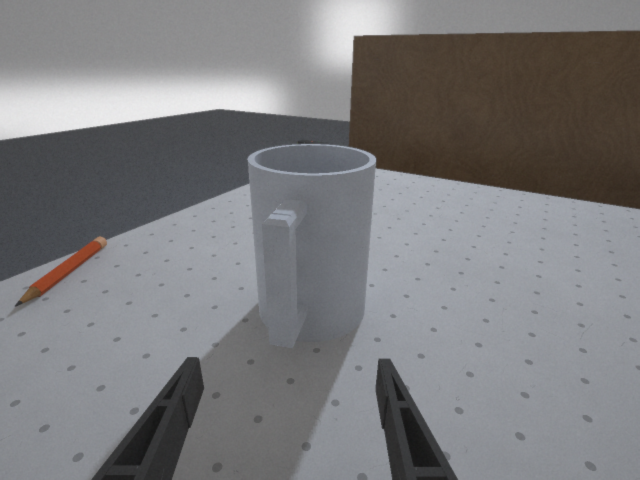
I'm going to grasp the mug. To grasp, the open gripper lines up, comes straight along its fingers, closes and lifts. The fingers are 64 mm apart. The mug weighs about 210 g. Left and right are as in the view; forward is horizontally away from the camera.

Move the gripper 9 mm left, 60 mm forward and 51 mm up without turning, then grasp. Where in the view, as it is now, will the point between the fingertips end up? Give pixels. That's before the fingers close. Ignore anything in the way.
(276, 188)

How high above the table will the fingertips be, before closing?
95 mm

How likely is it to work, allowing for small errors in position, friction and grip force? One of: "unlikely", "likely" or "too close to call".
unlikely

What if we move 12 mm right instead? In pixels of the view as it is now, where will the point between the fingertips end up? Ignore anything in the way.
(323, 373)

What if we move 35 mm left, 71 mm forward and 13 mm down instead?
(235, 292)
